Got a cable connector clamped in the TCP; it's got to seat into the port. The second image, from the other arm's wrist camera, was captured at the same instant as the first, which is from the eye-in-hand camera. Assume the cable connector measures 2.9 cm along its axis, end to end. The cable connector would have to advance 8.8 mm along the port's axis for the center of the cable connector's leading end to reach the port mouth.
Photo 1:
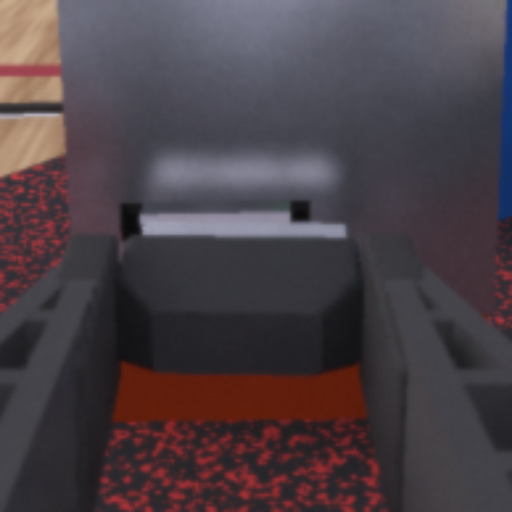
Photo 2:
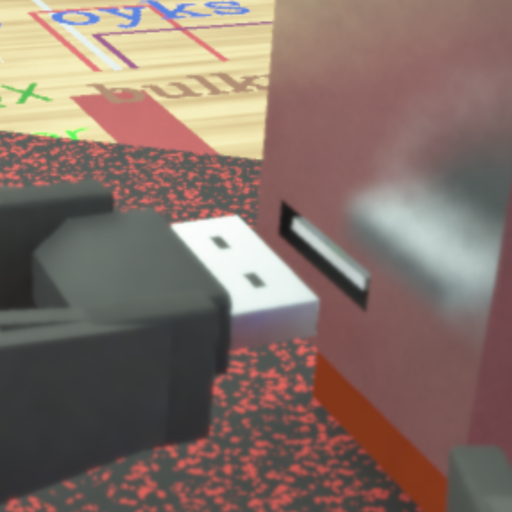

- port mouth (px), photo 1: (215, 221)
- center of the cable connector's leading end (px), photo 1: (245, 241)
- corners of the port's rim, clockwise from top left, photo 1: (119, 203), (310, 199), (310, 239), (121, 242)
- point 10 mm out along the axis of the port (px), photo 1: (213, 246)
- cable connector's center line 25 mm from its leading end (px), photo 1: (238, 326)
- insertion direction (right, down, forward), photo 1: [0.01, -0.29, 0.96]
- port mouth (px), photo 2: (321, 253)
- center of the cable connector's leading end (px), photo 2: (275, 273)
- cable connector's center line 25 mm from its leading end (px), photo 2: (88, 302)
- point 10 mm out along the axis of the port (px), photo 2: (253, 262)
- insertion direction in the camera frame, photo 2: [0.91, -0.16, 0.38]
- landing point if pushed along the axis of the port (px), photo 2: (336, 264)
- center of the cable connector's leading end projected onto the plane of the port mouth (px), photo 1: (245, 219)
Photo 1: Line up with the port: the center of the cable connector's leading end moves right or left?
left
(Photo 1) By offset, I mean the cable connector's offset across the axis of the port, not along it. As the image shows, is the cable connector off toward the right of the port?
Yes
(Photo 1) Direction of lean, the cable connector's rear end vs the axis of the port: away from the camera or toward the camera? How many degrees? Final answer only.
away, 2°
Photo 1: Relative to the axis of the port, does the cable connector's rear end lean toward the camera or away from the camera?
away
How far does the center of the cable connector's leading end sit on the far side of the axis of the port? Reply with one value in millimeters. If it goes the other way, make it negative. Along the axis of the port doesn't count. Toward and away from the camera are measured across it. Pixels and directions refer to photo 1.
-0.4
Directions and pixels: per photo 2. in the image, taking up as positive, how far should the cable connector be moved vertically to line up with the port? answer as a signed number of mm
+1.7 mm
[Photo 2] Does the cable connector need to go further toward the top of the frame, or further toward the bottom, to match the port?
Further toward the top
